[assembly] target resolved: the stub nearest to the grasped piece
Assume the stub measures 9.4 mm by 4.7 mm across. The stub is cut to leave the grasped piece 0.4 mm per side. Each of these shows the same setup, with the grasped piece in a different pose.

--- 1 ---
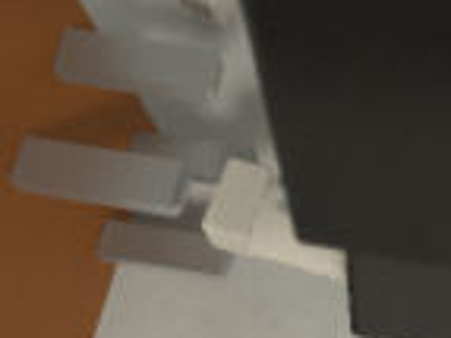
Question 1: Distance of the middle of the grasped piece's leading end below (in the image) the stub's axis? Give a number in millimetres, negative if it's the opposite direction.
1.1
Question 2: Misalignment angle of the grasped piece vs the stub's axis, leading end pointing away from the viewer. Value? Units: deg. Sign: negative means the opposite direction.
2
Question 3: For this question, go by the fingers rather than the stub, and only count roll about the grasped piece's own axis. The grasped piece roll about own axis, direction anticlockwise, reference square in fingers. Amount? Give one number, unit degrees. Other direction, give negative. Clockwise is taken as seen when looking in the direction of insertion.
11
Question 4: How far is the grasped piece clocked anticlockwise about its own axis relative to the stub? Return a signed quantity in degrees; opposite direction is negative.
-2
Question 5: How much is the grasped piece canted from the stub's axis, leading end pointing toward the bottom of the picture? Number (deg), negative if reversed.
-6
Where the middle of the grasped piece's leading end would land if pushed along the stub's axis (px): x=189, y=197

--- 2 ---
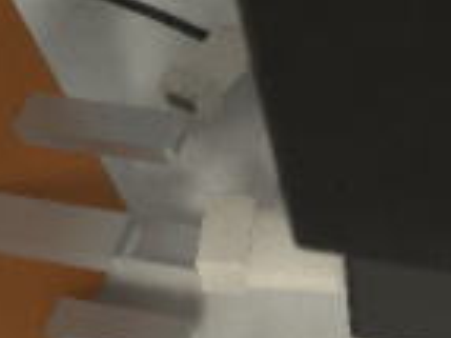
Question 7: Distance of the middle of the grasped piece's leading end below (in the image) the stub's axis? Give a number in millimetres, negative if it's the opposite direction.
-2.5
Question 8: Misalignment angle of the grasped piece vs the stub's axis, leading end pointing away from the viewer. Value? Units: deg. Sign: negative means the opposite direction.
-13
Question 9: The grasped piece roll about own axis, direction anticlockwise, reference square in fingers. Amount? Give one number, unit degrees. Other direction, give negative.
1
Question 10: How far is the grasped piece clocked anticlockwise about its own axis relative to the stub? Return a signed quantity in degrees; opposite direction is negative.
1
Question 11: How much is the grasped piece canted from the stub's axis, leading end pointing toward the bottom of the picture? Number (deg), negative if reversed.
5
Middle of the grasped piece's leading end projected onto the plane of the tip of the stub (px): x=145, y=232

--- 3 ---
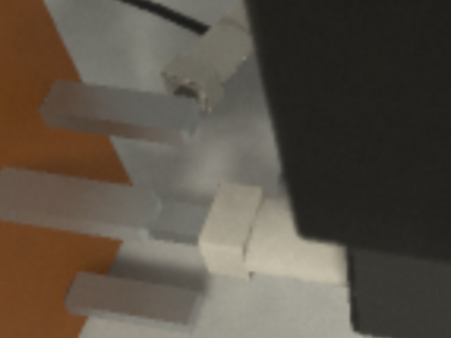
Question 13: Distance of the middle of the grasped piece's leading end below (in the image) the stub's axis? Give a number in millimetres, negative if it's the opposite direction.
0.0
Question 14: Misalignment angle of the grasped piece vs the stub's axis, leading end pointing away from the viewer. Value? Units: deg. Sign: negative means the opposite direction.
0
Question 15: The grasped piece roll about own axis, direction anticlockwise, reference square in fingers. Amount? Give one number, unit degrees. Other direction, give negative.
0
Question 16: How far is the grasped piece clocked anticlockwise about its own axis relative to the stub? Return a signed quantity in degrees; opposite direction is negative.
0
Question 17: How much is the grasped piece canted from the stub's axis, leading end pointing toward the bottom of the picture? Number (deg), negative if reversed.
0
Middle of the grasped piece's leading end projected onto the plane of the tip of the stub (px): x=154, y=217

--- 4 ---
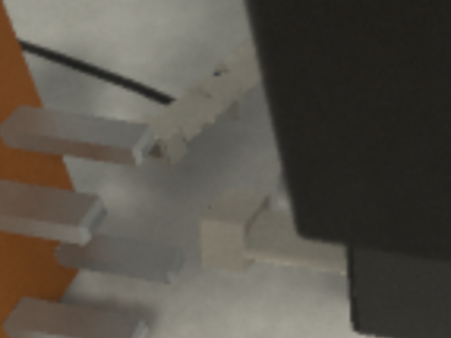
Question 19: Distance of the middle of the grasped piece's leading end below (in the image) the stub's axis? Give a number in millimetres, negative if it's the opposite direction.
-2.6
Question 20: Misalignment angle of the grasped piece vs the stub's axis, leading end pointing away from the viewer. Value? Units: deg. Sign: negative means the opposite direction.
0
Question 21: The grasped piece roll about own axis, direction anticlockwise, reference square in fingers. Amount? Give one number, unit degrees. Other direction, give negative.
-28
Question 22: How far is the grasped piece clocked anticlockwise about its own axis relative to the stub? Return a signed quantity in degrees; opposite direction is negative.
-17
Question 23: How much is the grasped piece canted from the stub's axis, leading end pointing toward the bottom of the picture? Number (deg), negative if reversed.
0
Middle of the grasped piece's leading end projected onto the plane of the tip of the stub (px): x=93, y=206

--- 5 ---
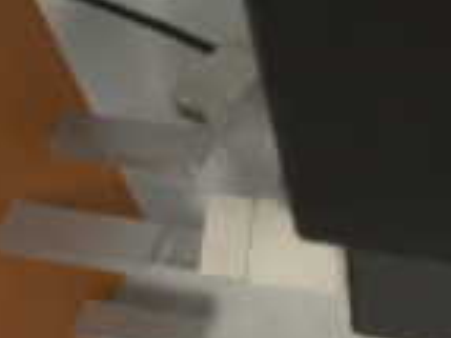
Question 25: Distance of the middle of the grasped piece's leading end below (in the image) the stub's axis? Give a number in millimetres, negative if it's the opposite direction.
-4.5
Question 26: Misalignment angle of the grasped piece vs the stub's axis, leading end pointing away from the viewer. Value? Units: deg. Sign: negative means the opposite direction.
-1
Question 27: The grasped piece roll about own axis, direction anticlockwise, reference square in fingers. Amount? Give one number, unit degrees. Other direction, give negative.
31
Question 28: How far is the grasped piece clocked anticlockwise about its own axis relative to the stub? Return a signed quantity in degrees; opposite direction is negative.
31
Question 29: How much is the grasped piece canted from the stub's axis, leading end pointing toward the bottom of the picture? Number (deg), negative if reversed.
2
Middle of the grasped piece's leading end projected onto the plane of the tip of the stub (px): x=166, y=228

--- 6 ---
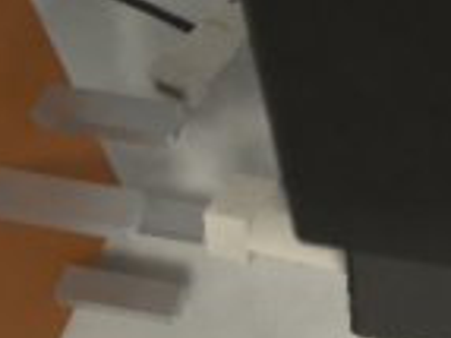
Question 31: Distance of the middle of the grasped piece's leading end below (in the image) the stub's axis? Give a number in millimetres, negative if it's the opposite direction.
-3.6
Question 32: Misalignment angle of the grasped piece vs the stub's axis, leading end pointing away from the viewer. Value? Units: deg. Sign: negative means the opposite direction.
5
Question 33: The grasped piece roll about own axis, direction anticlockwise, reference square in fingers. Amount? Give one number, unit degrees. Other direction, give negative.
-18
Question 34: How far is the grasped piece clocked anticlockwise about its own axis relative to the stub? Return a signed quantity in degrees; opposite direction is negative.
-19
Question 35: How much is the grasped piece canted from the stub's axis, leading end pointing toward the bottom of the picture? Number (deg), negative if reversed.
-3
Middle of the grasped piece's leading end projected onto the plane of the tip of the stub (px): x=130, y=197

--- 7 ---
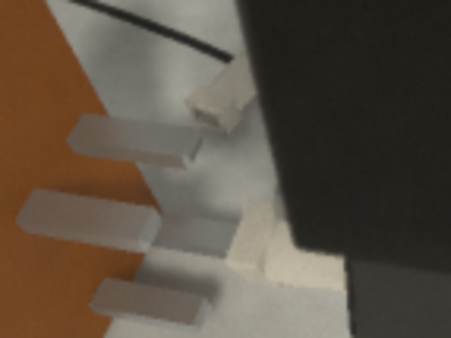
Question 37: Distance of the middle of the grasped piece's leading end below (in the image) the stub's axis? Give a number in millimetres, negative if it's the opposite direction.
-1.1
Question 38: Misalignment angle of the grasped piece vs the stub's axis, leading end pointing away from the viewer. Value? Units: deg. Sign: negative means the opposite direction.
18
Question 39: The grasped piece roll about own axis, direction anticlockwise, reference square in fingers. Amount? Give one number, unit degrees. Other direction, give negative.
9
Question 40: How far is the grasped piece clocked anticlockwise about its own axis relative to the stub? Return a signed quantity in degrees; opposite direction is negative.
11
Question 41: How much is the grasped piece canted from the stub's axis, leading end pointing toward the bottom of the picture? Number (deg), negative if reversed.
3
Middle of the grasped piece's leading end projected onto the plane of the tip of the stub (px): x=151, y=225
